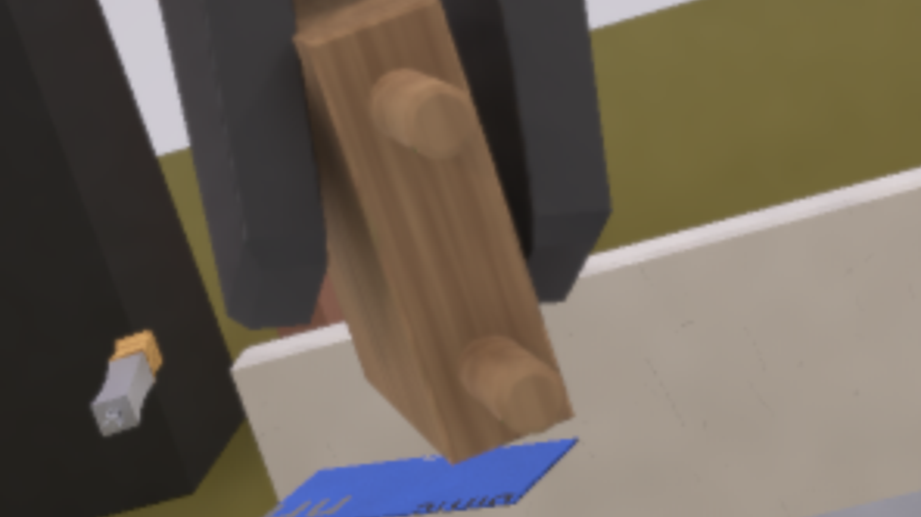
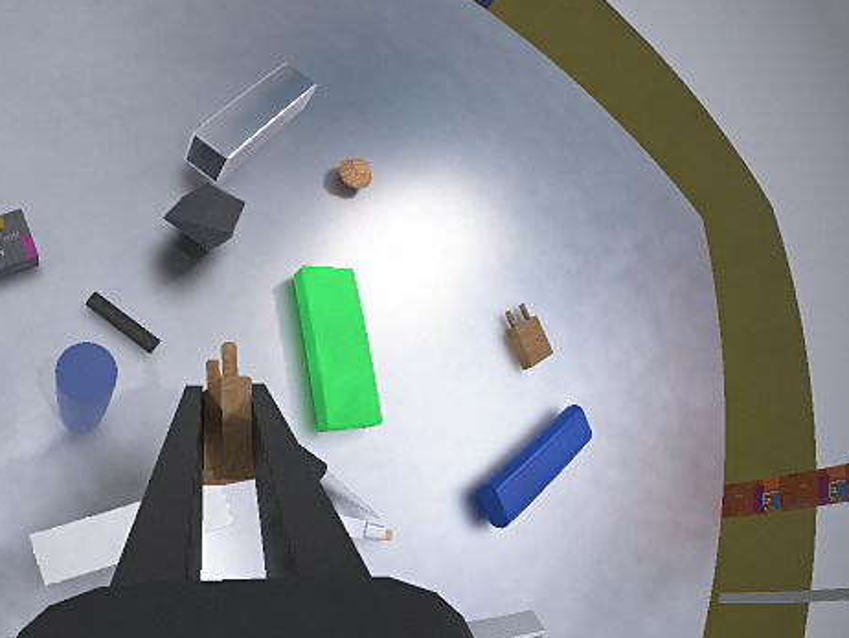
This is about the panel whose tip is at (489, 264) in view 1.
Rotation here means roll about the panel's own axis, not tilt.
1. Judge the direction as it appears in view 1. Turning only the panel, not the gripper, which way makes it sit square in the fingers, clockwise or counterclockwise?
Clockwise
